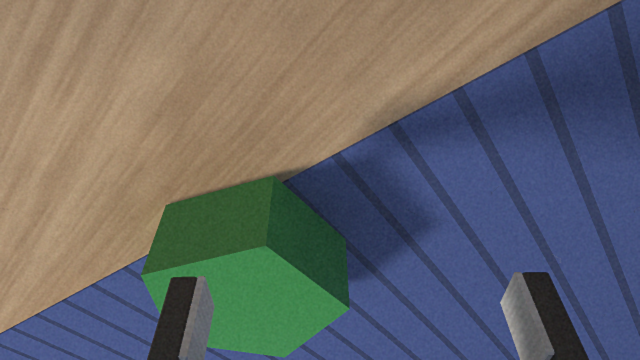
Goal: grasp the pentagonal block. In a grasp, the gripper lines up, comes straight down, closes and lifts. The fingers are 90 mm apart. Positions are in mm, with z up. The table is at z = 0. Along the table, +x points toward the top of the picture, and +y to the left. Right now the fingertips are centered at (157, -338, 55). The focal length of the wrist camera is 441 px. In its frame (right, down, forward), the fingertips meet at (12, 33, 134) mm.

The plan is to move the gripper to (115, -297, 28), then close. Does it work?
Yes

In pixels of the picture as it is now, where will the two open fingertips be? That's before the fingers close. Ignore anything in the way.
(141, 291) and (359, 289)

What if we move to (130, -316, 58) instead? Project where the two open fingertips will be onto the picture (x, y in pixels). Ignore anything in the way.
(158, 344) and (423, 341)

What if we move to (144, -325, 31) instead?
(193, 254) and (440, 251)

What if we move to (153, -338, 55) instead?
(212, 298) and (502, 294)

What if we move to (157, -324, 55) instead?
(165, 291) and (461, 287)

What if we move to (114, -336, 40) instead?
(231, 322) and (459, 319)

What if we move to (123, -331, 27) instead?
(219, 279) and (443, 276)

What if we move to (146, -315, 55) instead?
(143, 310) and (424, 306)
